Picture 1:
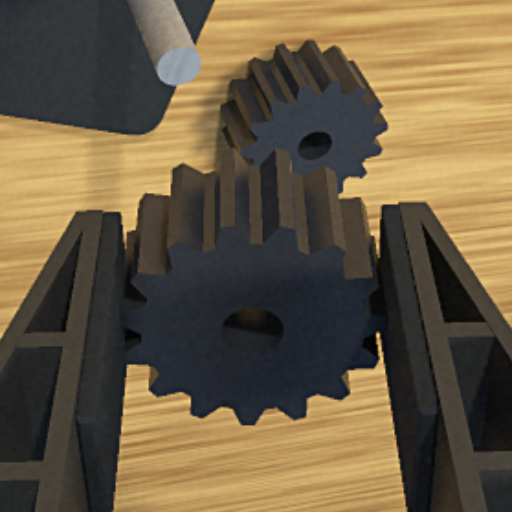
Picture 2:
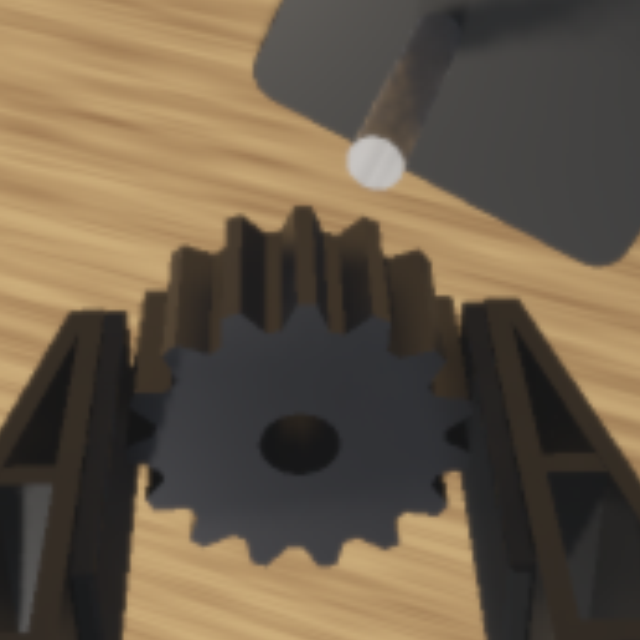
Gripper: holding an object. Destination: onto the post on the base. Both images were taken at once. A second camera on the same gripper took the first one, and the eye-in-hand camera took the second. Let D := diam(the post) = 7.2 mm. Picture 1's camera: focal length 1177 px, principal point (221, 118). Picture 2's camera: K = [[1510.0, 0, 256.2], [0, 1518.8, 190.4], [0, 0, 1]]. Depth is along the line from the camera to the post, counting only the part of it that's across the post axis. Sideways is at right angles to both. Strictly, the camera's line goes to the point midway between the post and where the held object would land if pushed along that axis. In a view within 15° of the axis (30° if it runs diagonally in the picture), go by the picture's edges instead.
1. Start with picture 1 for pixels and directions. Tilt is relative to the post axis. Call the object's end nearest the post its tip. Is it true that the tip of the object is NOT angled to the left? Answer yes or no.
yes

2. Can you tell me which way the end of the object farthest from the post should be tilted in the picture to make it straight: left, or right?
Right

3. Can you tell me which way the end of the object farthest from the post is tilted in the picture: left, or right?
Left

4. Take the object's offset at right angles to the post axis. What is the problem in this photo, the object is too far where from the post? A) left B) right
A

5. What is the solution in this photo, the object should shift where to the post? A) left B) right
B

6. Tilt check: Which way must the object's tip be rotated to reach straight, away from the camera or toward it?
The tip must be rotated 10° toward the camera.

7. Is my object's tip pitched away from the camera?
Yes.

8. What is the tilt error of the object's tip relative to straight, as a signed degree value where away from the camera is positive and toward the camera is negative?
+10°
